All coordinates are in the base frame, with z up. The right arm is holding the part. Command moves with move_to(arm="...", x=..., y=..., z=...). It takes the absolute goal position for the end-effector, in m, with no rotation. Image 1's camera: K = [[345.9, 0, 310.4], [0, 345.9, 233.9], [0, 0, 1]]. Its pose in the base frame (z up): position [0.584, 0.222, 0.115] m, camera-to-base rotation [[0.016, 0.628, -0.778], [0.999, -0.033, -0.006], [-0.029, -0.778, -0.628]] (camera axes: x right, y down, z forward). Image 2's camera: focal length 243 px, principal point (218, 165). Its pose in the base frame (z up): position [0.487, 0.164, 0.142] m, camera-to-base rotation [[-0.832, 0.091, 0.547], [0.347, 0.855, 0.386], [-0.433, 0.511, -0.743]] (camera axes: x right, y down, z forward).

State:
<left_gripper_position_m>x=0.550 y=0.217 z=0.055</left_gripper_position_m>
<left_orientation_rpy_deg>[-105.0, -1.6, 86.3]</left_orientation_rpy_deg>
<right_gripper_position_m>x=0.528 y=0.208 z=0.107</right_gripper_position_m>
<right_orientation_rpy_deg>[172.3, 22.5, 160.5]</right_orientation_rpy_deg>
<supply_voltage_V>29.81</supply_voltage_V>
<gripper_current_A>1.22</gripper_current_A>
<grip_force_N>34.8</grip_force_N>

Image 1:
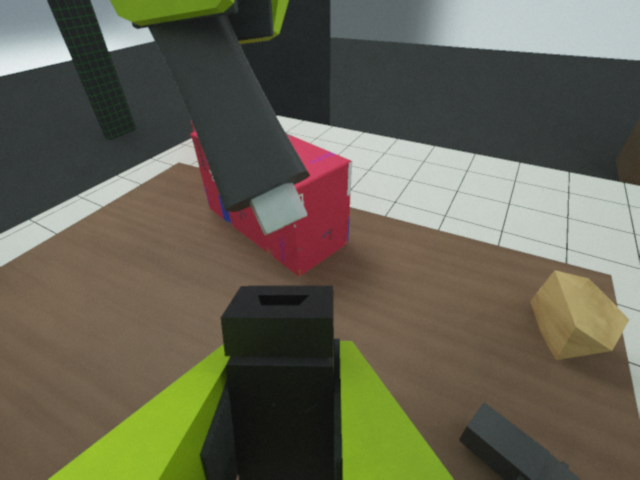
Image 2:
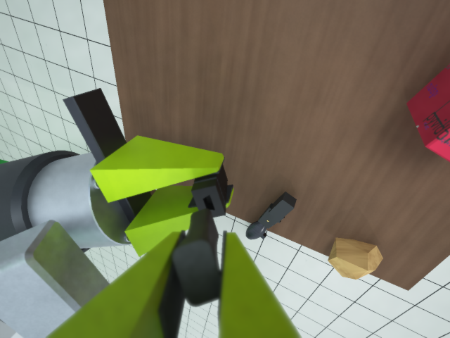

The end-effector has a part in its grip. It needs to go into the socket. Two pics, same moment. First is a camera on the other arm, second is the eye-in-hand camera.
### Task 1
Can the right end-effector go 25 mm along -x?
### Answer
move_to(arm="right", x=0.503, y=0.208, z=0.107)
